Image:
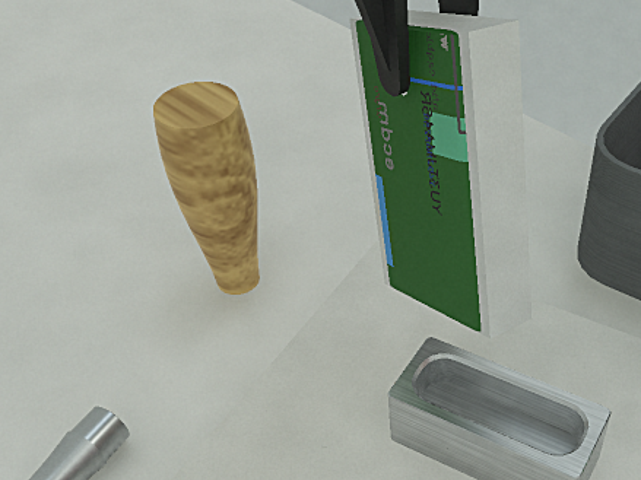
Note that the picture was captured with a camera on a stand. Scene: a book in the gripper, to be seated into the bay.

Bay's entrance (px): (498, 402)
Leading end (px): (453, 299)
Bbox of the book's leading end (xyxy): [392, 271, 519, 333]
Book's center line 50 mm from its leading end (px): (439, 156)
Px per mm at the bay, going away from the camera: 2.4
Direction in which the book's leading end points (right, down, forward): [0.10, 0.88, 0.46]
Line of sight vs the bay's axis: 37 degrees
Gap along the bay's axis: 21 mm
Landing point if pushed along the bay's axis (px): (452, 340)
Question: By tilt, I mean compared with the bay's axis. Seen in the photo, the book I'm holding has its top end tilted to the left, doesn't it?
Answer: Yes
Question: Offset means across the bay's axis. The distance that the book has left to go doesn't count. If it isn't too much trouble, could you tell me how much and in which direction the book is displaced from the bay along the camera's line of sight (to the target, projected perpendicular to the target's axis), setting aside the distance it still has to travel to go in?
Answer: 26 mm away from the camera
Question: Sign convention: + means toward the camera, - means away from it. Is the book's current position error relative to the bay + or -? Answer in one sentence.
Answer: The error is -.
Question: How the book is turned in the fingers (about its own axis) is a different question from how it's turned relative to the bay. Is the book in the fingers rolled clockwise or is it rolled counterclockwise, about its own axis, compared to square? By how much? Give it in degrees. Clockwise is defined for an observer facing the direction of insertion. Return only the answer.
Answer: Counterclockwise, 1 degree
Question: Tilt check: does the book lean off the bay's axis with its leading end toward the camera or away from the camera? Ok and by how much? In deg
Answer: Toward, 19 degrees
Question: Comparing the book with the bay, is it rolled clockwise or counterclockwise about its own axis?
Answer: Clockwise
